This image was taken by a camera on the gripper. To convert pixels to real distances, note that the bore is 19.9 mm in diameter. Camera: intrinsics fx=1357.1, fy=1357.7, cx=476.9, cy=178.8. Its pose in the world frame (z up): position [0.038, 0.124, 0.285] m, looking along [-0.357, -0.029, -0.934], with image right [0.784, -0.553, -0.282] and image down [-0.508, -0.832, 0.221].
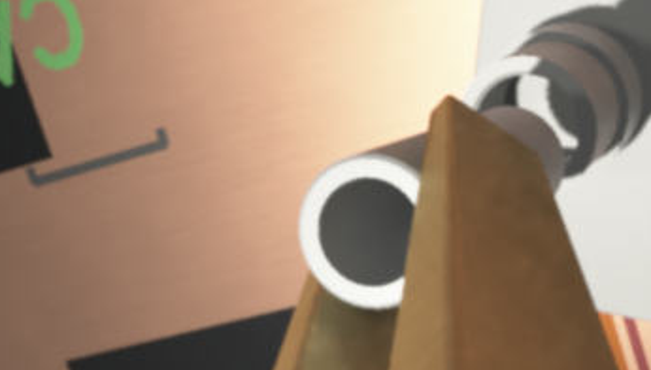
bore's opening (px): (525, 128)
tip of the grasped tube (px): (509, 162)
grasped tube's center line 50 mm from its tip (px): (420, 207)
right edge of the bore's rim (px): (578, 131)
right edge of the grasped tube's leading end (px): (564, 165)
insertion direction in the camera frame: [0.28, -0.22, 0.93]
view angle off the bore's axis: 18°
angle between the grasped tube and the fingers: 29°
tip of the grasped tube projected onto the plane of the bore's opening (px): (536, 140)
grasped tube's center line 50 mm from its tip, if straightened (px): (415, 237)
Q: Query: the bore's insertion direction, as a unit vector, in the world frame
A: [0.00, 0.00, -1.00]
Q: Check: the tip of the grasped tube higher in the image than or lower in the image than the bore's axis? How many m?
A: lower, 0.0022 m
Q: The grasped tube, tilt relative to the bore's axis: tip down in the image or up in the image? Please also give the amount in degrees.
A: down, 5°
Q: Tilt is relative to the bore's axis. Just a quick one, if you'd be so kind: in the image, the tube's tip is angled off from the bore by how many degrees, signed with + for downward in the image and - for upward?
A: +5°
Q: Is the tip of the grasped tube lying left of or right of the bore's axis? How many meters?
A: right, 0.0021 m
